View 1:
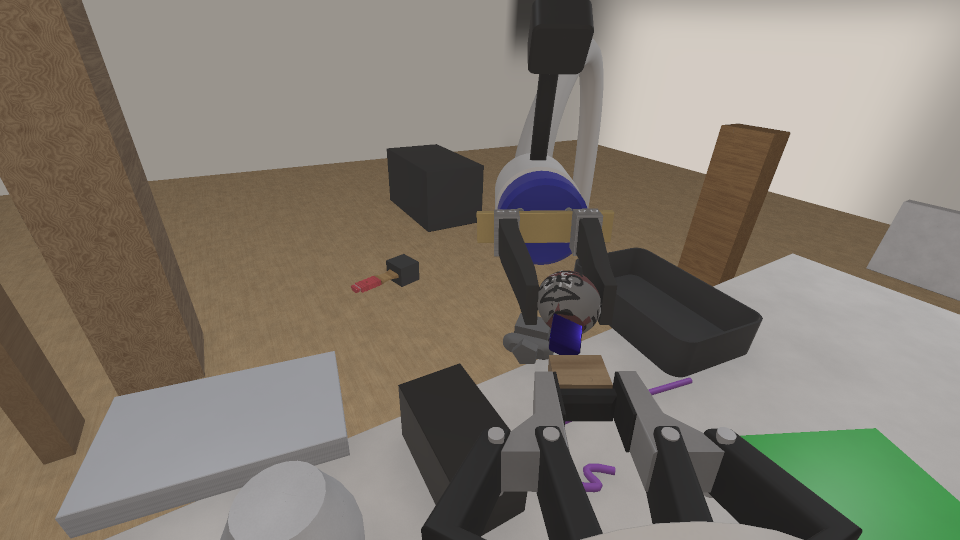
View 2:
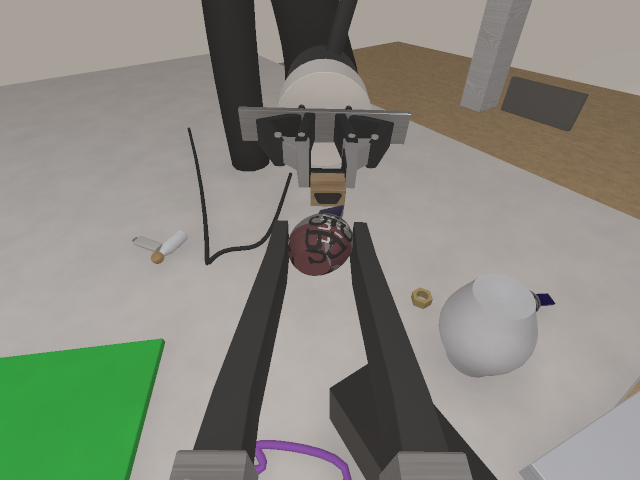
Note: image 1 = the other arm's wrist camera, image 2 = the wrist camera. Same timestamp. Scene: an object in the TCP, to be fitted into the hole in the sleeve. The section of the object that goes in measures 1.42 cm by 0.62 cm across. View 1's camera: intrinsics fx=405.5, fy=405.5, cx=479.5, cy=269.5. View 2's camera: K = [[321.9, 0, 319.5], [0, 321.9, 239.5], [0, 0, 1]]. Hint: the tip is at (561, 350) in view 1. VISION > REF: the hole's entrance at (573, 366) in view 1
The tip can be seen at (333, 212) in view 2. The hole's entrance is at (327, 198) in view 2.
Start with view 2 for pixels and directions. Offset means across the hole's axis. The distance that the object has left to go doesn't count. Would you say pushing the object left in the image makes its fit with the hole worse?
No
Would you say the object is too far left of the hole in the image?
No
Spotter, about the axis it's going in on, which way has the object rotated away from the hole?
Counterclockwise
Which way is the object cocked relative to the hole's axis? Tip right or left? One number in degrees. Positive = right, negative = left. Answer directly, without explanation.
+13
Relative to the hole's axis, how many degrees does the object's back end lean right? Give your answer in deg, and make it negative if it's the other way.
-13
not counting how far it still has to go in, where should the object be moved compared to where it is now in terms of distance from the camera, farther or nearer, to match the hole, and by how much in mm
nearer, 0.9 mm
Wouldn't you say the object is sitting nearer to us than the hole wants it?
No
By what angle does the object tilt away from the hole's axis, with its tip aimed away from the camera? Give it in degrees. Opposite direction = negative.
+12
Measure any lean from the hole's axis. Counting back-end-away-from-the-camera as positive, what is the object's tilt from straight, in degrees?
-12 degrees
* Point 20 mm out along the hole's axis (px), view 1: (564, 336)
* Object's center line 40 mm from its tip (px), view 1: (570, 290)
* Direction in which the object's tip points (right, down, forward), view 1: [-0.26, 0.58, -0.77]
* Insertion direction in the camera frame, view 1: [-0.02, 0.43, -0.90]
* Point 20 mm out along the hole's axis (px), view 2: (328, 222)
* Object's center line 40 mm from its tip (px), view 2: (315, 253)
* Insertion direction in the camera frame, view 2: [-0.01, -0.71, 0.71]
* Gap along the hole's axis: 11.1 mm
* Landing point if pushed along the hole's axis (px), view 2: (332, 199)
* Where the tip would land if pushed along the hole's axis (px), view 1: (566, 367)
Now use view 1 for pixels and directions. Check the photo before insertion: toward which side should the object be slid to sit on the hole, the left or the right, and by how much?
The right, 2.8 mm
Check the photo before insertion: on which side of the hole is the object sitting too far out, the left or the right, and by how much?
The left, 2.8 mm
